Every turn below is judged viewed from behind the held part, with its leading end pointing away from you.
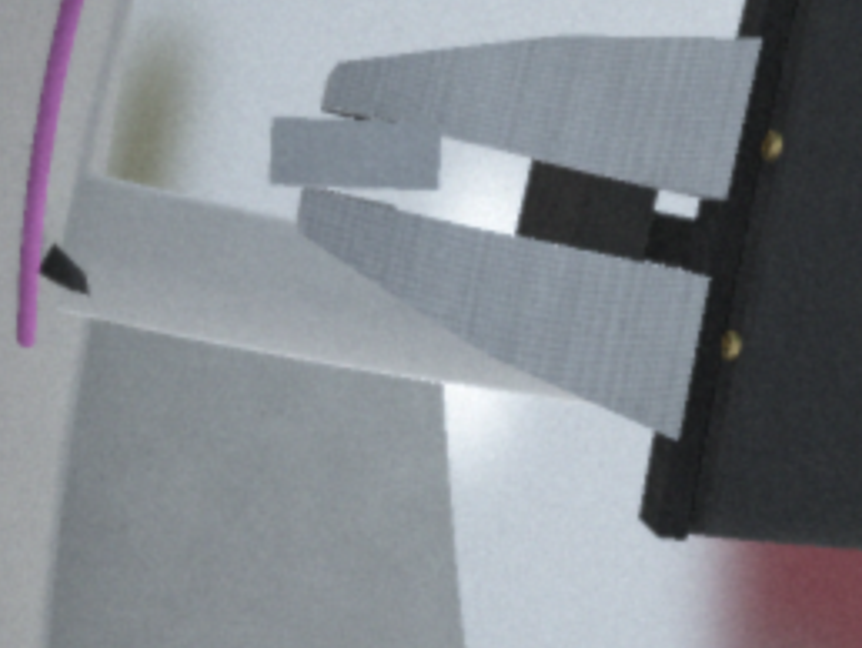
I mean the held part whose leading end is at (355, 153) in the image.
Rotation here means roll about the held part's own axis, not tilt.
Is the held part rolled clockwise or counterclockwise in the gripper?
Clockwise
